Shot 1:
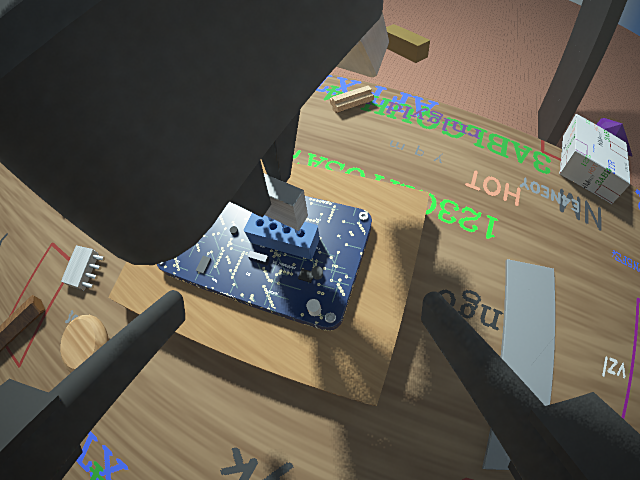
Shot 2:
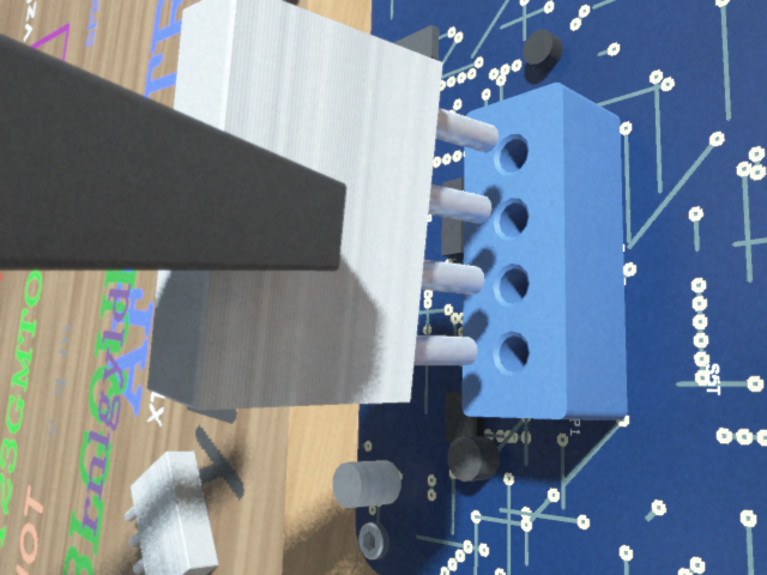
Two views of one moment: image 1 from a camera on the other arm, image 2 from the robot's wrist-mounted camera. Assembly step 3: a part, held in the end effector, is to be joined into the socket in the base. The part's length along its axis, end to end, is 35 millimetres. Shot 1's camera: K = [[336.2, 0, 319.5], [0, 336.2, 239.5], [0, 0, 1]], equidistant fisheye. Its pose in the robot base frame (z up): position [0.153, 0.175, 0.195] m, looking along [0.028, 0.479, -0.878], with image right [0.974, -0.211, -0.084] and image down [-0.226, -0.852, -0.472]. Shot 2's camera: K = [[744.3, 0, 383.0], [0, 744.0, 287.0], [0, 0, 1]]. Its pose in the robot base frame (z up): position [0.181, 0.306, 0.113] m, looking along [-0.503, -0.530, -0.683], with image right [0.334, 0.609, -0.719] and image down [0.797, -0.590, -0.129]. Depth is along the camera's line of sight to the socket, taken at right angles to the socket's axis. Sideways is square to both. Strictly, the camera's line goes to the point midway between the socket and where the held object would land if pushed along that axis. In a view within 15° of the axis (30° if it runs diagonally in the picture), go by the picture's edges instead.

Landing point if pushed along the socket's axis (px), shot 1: (280, 228)
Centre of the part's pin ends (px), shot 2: (477, 245)
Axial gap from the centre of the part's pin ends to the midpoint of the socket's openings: 6 mm

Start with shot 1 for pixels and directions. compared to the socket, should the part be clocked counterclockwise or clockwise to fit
counterclockwise

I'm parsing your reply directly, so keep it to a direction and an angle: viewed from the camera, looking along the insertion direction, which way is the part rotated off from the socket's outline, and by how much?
clockwise 9°
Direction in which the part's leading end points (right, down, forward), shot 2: [0.75, 0.07, 0.66]
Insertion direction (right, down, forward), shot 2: [0.72, 0.13, 0.68]
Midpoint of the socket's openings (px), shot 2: (511, 252)
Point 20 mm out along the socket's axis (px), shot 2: (390, 219)
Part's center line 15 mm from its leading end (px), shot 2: (376, 228)
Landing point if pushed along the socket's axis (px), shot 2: (511, 254)
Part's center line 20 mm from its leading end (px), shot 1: (271, 202)

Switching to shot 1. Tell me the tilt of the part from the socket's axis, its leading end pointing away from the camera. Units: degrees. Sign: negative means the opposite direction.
4

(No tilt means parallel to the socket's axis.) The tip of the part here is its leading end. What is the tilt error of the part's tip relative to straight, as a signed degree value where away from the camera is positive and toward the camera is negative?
+4°
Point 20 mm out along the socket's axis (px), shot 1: (272, 207)

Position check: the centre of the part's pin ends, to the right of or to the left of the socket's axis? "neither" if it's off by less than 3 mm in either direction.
neither

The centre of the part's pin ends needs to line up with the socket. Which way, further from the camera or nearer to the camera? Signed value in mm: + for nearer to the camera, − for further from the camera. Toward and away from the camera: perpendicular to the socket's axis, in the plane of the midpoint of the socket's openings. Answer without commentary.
0

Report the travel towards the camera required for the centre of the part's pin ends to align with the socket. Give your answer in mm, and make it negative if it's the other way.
0
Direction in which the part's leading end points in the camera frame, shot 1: [0.05, 0.42, 0.91]
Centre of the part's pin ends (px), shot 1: (278, 222)
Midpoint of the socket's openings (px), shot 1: (279, 228)

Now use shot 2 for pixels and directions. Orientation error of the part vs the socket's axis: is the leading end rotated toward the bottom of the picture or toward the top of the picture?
Up

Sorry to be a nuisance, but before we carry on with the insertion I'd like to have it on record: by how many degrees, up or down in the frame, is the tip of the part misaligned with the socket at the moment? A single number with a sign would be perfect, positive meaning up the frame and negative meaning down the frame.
+4°
